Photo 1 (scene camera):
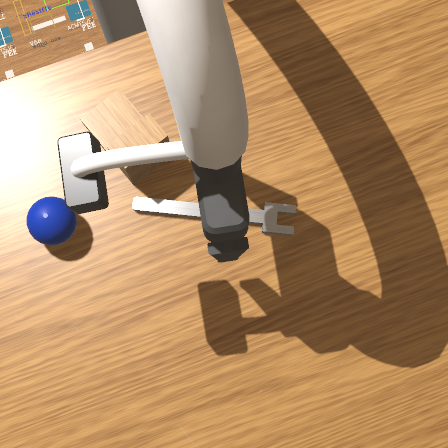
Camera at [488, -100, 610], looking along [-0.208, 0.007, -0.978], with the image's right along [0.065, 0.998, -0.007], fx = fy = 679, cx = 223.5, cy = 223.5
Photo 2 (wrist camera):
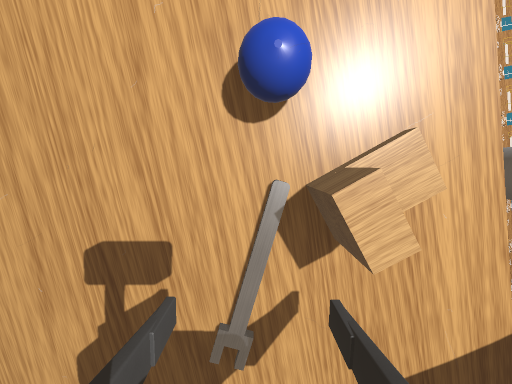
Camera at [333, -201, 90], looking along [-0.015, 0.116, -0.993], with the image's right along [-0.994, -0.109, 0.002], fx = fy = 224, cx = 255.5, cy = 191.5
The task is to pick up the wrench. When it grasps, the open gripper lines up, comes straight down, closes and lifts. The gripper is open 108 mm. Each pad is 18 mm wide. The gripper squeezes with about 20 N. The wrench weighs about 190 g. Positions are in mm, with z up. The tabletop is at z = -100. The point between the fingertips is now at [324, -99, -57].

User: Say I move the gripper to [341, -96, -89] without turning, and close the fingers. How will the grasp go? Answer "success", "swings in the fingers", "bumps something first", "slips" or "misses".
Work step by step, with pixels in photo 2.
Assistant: Open fingertips: [168, 288] and [295, 290]
Their height above the table: 11 mm
Way in: clear.
Between the pads: nothing. They close 3 mm short of it.
Answer: misses

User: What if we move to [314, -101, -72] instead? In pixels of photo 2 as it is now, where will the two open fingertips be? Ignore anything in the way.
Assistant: [196, 297] and [336, 299]

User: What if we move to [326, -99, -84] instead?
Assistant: [184, 288] and [315, 291]

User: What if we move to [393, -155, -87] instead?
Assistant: [107, 214] and [241, 216]

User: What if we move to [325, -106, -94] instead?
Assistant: [190, 275] and [314, 277]

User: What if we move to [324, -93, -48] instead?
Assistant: [169, 327] and [331, 330]

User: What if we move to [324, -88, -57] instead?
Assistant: [175, 324] and [326, 326]
